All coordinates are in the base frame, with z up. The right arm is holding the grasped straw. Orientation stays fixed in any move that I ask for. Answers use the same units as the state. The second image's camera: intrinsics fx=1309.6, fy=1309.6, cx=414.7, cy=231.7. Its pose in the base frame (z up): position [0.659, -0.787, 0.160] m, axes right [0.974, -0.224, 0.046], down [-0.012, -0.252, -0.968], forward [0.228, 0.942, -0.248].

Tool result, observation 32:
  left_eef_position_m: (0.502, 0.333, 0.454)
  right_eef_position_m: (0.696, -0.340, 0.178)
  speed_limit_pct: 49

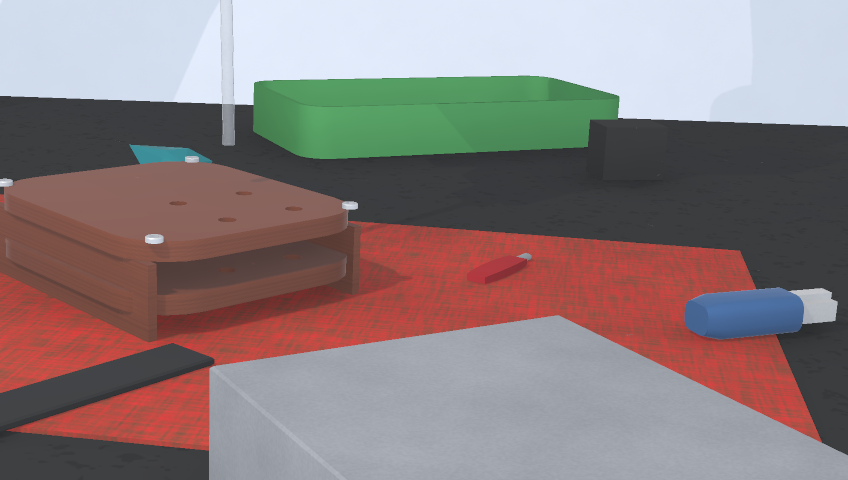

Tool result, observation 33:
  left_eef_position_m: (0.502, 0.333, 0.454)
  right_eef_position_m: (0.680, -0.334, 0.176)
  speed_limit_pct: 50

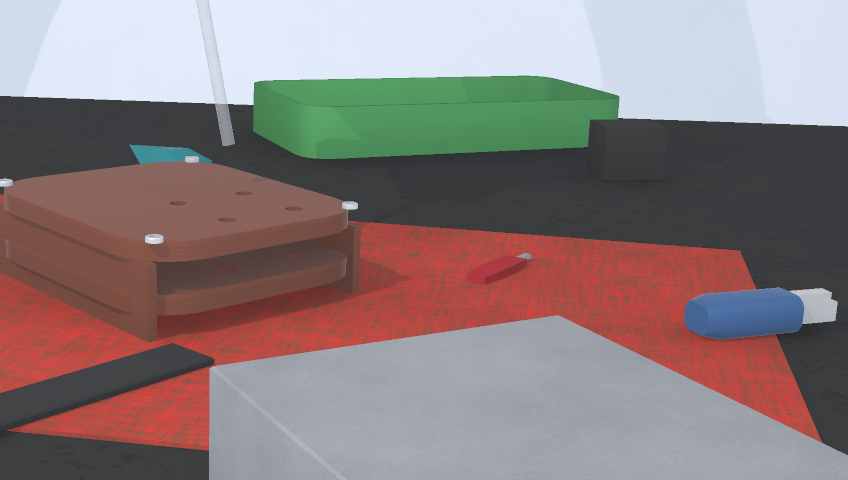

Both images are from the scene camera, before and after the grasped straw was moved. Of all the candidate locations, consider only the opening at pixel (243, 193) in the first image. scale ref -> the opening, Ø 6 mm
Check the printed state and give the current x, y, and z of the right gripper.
(0.680, -0.334, 0.176)

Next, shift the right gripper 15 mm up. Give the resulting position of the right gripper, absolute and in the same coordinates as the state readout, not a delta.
(0.680, -0.334, 0.191)
